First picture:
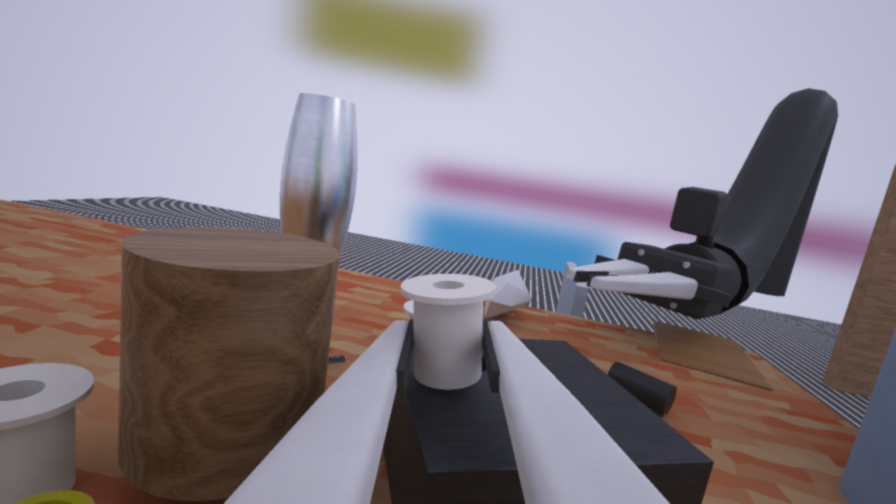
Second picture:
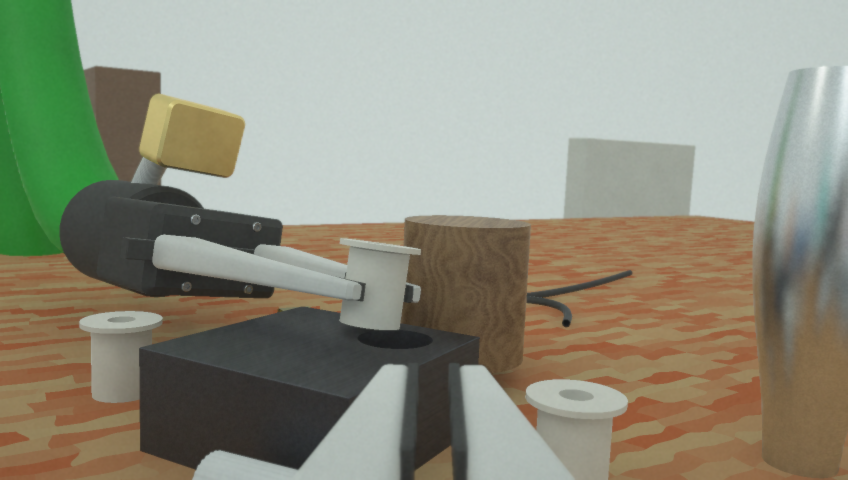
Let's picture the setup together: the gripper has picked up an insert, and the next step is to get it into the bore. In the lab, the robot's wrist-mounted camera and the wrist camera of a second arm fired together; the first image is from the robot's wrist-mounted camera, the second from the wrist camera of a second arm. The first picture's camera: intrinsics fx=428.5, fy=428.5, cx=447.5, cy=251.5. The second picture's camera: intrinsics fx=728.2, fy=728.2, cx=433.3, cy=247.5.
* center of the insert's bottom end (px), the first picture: [447, 372]
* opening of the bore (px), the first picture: [453, 358]
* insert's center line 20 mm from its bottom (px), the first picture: [448, 317]
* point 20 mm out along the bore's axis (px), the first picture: [461, 309]
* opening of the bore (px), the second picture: [395, 338]
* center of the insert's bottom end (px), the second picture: [369, 324]
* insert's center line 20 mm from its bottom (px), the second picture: [376, 273]
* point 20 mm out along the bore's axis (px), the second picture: [397, 285]
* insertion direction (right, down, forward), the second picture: [-0.04, 0.99, 0.13]
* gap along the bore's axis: 1.8 mm
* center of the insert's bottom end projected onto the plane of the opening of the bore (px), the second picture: [369, 329]
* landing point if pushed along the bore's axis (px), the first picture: [446, 377]
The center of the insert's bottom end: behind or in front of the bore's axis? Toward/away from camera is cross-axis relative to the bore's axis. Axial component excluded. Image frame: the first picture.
in front
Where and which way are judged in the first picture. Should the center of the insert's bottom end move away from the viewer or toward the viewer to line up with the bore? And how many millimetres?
17.0 mm away
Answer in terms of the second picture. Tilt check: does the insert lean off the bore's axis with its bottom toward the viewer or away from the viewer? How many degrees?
6° toward
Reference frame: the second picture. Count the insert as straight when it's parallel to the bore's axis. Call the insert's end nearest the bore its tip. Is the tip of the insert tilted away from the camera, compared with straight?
No
